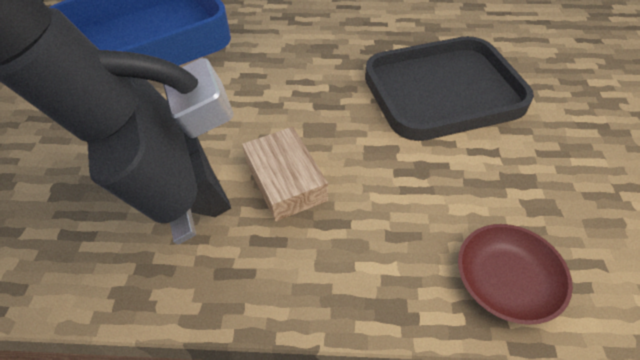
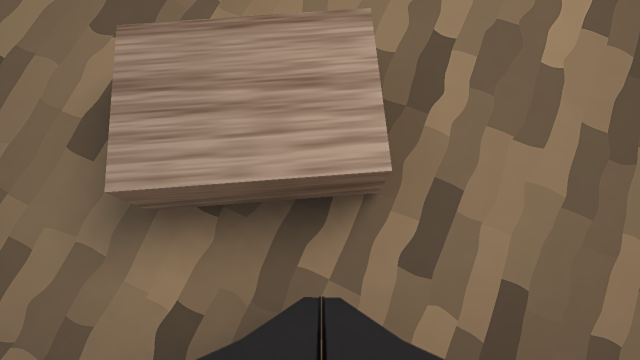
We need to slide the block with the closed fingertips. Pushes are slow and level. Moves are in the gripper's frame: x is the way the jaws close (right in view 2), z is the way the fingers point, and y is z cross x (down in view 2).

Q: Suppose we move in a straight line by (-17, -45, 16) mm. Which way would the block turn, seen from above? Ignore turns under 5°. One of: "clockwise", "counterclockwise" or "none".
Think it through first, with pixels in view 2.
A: The push goes from (321, 324) to (267, 155).
In view 2, it goes mostly up.
The center of mass is at (254, 113).
The push's line passes through the center of mass.
Pushing up, through the center of mass, slides it with almost no turn.
Answer: none

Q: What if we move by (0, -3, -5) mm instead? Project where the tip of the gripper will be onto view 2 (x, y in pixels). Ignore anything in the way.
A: (321, 323)
